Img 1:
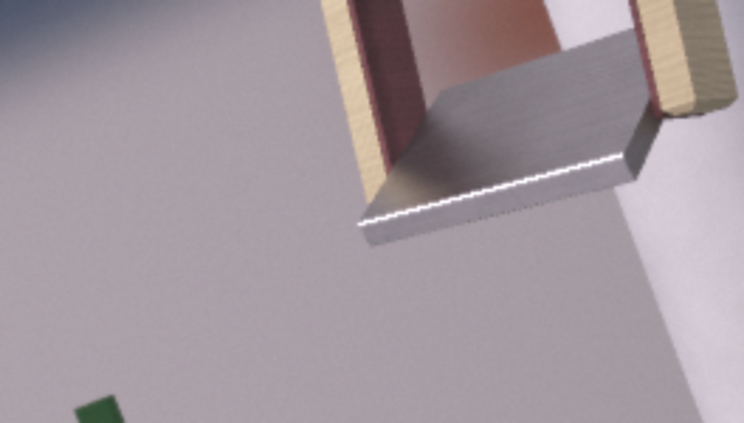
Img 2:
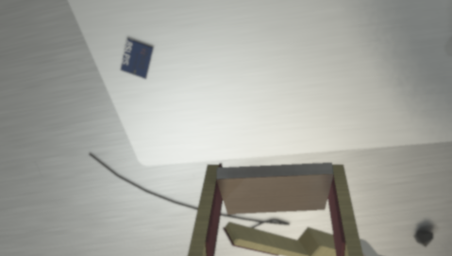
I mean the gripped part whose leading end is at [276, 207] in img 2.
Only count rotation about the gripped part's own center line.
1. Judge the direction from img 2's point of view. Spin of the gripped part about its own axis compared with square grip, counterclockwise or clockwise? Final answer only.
Counterclockwise
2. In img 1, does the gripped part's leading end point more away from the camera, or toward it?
Toward
